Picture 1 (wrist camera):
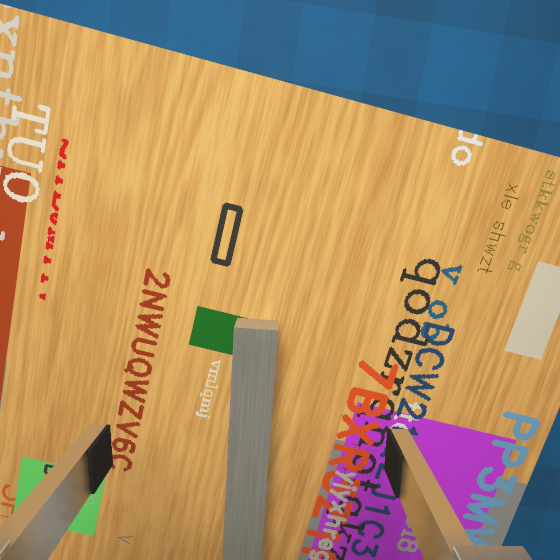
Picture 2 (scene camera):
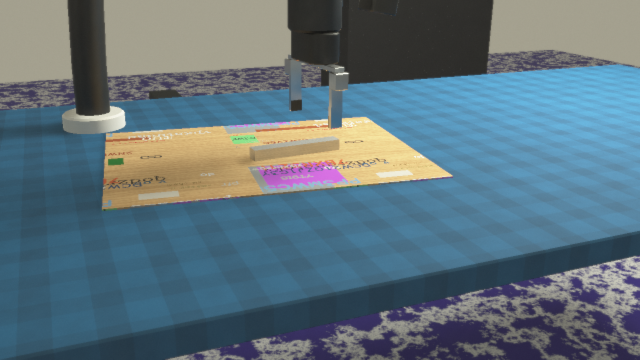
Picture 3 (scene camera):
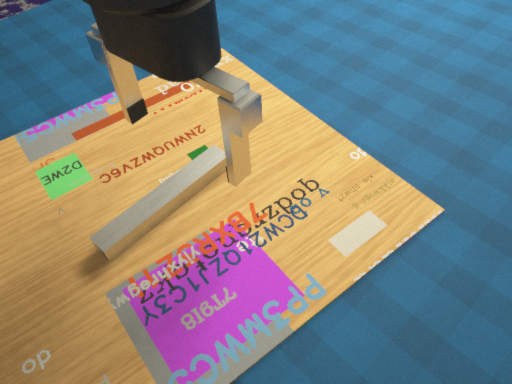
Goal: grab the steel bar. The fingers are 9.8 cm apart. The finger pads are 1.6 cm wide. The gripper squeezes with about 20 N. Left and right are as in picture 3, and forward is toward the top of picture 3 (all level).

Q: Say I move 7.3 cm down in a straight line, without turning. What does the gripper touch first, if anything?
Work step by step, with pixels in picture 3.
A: Path of the gripper's tip: [184, 145] to [199, 206]
Height above the table: 4.5 cm to -2.8 cm
After 4.6 cm, a finger hits the table at [248, 209].
Answer: The table
